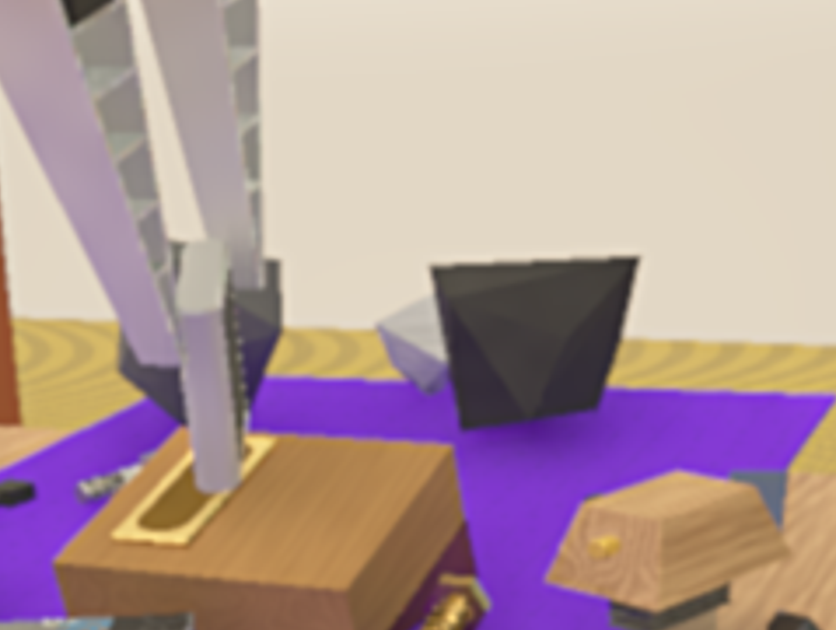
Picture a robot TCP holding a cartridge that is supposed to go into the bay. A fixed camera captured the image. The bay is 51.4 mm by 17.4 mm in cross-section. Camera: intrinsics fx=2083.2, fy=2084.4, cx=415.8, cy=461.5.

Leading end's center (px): [223, 452]
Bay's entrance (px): [196, 485]
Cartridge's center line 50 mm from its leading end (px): [203, 293]
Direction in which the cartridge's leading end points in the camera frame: [0.06, 0.86, 0.51]
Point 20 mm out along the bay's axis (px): [182, 424]
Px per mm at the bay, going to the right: 3.5
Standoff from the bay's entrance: 12 mm
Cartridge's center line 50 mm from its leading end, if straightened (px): [187, 292]
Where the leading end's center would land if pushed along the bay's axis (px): [231, 488]

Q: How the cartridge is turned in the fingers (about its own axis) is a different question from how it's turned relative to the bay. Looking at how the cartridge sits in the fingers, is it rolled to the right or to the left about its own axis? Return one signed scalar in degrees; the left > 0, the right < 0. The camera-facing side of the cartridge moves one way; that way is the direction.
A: -23

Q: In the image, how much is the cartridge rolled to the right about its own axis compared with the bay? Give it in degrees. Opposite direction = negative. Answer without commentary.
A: 23

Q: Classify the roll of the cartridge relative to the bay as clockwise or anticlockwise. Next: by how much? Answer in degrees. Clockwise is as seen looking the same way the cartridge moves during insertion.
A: Anticlockwise, 23°

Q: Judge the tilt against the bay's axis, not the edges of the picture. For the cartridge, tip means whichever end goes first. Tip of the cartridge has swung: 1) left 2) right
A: 1

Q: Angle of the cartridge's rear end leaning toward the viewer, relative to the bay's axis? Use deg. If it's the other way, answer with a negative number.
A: 3

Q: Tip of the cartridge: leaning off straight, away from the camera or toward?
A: Away

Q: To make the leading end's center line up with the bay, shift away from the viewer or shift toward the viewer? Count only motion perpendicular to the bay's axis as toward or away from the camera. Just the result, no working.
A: Away
